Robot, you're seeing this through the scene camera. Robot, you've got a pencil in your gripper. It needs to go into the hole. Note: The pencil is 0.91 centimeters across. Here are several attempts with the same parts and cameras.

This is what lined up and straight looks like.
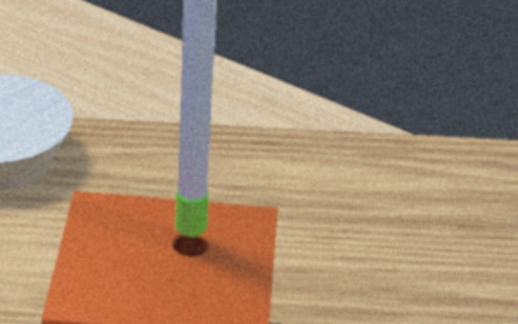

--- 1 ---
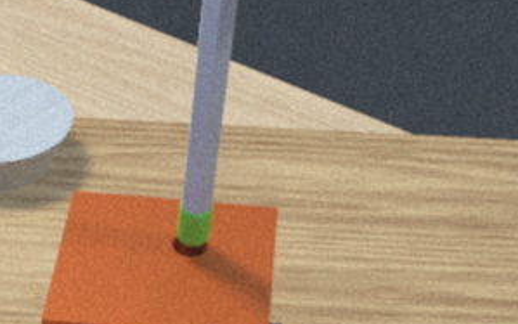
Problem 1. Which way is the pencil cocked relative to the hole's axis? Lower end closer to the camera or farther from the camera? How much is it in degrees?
9 degrees farther

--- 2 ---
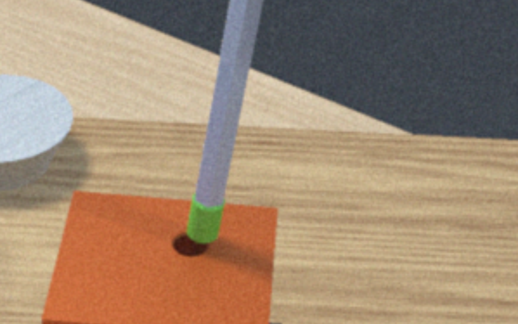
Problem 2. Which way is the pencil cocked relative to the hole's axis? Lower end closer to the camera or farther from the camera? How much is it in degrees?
0 degrees

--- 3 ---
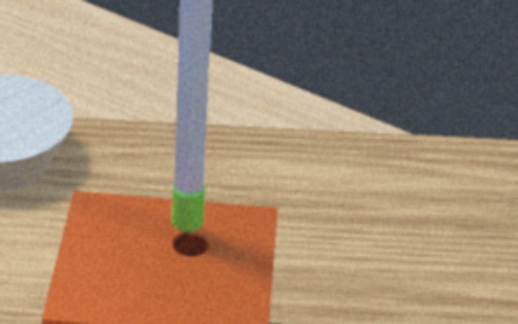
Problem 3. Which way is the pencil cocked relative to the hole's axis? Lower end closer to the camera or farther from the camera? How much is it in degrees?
2 degrees closer

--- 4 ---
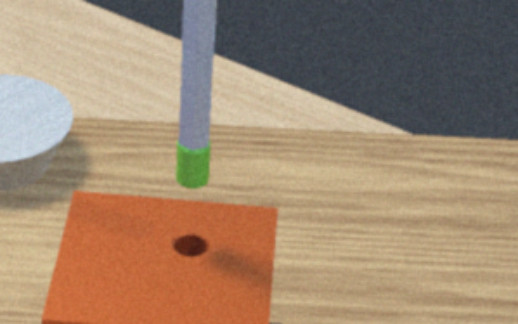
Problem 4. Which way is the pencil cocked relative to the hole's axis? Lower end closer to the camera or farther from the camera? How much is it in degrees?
0 degrees

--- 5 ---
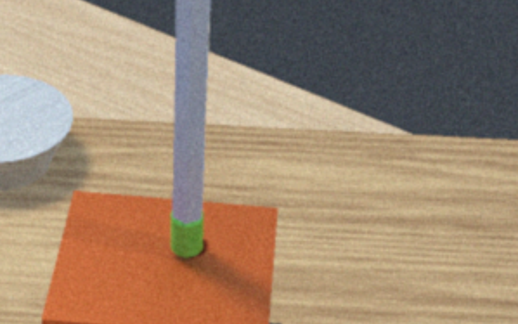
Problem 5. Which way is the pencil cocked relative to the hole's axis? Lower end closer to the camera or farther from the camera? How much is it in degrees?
5 degrees farther

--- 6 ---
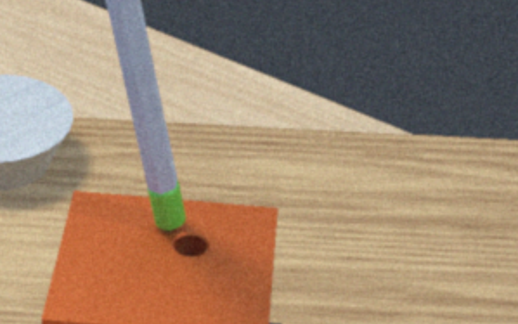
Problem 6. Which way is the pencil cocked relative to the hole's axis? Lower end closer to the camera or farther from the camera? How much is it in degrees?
1 degree closer

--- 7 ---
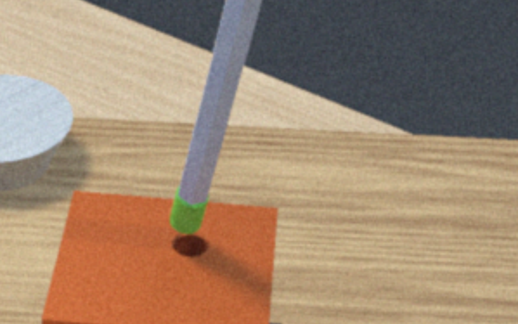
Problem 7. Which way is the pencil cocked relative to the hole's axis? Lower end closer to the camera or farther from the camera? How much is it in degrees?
11 degrees farther
